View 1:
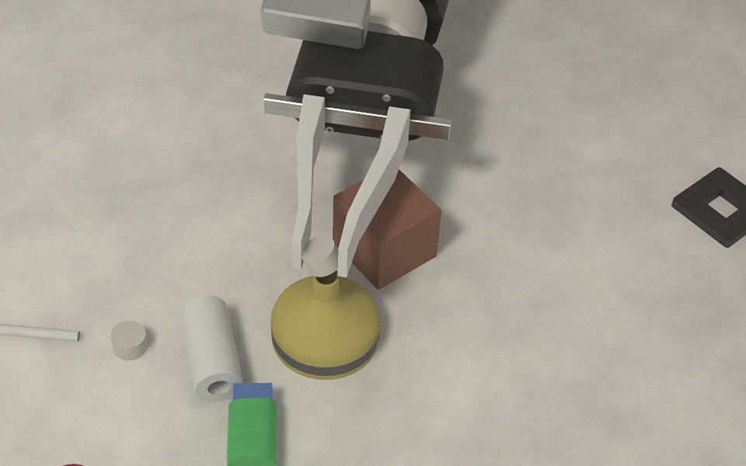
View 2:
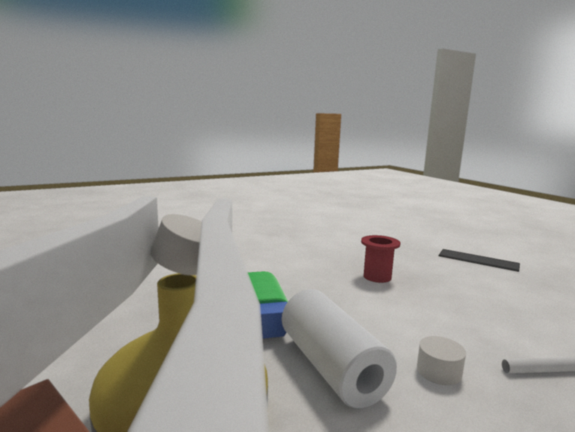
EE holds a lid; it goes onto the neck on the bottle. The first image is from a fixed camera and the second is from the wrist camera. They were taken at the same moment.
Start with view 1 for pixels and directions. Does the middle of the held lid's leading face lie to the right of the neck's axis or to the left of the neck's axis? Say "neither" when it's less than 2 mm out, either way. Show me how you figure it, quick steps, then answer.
Bottom at [325, 263], neck at [326, 276]
Gap along the axis ≈ 8.5 mm
Pushed straight on, it lands at [325, 273]
Its miss has a component of 1.0 px to the left
Scale that way ≈ 1.81 px/mm
Offset = 1.0 / 1.81 = 0.6 mm
Answer: neither
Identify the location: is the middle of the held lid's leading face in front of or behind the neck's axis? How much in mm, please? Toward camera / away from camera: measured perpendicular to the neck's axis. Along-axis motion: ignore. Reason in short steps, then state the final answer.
View 1: bottom at [325, 263], neck at [326, 276]
View 2: bottom at [179, 259], neck at [178, 280]
Let g be the gap along the axis, d the offset away from view 1's camera, and s the offset to the right in view 1
s ≈ -0.5 mm
In view 1 it looks 6.7 mm out along the axis: 0.63 g + 0.78 d = 6.7
In view 2 it looks 7.1 mm out along the axis: 0.92 g - 0.4 d + 0.03 s = 7.1
Solving: g = 8.5 mm, d = 1.7 mm
Answer: behind, 1.7 mm
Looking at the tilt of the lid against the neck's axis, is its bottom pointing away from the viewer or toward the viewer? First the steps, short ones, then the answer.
Bottom at [325, 263]
10 mm back along its center line: [318, 251]
If it were straight, that would be at [325, 252]
The difference has a component of 1.3 px away from the viewer
At about 1.41 px/mm, that's 1.3 / 1.41 = 0.9 mm
Its top leans asin(0.9 / 10) = 5° that way, so its bottom points toward the viewer
Answer: toward
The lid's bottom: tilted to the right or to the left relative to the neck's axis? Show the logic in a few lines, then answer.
Bottom at [325, 263]
10 mm back along its center line: [318, 251]
If it were straight, that would be at [325, 252]
The difference has a component of 6.7 px to the left
At about 1.84 px/mm, that's 6.7 / 1.84 = 3.6 mm
Its top leans asin(3.6 / 10) = 21° that way, so its bottom points to the right
Answer: right
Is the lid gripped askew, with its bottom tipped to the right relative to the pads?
yes
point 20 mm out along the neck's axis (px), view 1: [326, 252]
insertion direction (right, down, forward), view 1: [-0.03, 0.66, 0.75]
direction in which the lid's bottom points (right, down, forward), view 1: [0.33, 0.68, 0.65]
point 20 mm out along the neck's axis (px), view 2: [176, 225]
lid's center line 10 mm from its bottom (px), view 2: [189, 233]
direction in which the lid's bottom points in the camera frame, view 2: [-0.40, 0.88, 0.25]
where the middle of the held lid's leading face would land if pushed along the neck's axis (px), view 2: [180, 282]
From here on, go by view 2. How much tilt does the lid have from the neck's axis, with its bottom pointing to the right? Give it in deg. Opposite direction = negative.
-21
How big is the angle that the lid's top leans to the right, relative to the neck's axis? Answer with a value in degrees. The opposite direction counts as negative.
21
